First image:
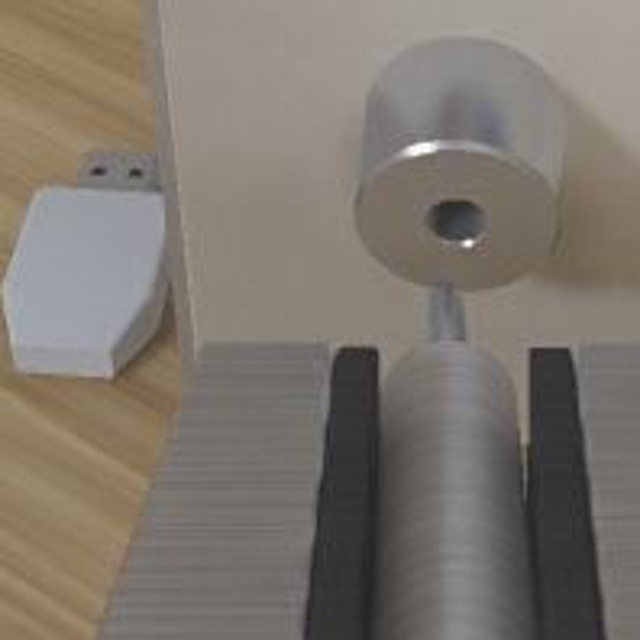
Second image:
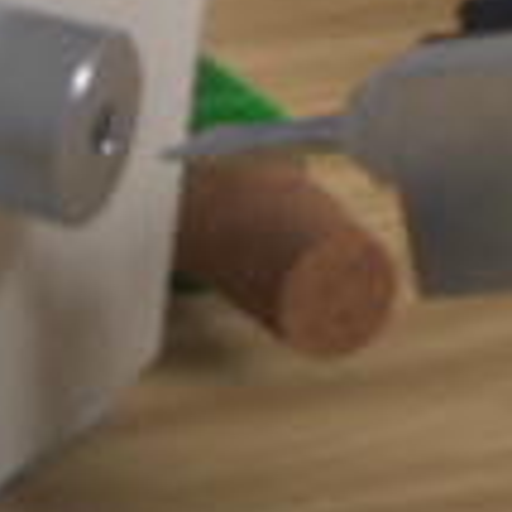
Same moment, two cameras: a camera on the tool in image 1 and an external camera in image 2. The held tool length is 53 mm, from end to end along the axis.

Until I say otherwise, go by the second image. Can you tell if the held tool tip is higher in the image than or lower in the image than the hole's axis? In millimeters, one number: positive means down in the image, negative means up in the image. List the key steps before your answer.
Tip at [158, 156], hole at [103, 130]
Gap along the axis ≈ 4.6 mm
Pushed straight in, it lands at [98, 139]
Its miss has a component of 10.1 px down in the image
Scale that way ≈ 14.36 px/mm
Offset = 10.1 / 14.36 = 0.7 mm
Answer: +0.7
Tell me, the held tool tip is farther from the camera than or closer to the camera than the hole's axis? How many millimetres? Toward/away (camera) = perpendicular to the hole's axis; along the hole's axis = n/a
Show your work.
The second image: tip at [158, 156], hole at [103, 130]
The first image: tip at [443, 278], hole at [457, 222]
Let g be the gap along the axis, d the offset away from the second image's camera, and s the offset downward in the second image
s ≈ 0.7 mm
In the second image it looks 4.2 mm out along the axis: 0.94 g + 0.34 d = 4.2
In the first image it looks -0.6 mm across the axis (right is positive): 0.95 d - 0.31 s = -0.6
Solving: g = 4.6 mm, d = -0.4 mm
Answer: Closer, 0.4 mm
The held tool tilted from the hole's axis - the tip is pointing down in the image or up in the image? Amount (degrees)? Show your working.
Tip at [158, 156]
10 mm back along its center line: [293, 139]
If it were straight, that would be at [291, 191]
The difference has a component of 50.8 px up in the image
At about 14.65 px/mm, that's 50.8 / 14.65 = 3.5 mm
Its rear end leans asin(3.5 / 10) = 20° that way, so its tip points down in the image
Answer: Down, 20 degrees
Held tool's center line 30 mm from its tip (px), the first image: [452, 539]
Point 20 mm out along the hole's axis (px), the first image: [440, 463]
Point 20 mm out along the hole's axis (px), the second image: [368, 201]
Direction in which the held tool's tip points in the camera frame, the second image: [-0.90, 0.15, 0.40]
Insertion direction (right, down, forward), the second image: [-0.89, -0.21, 0.40]
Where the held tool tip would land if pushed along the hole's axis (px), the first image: [447, 227]
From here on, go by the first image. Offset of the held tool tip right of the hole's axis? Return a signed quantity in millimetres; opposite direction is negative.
-0.6
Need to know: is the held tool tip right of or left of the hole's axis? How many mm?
Left, 0.6 mm
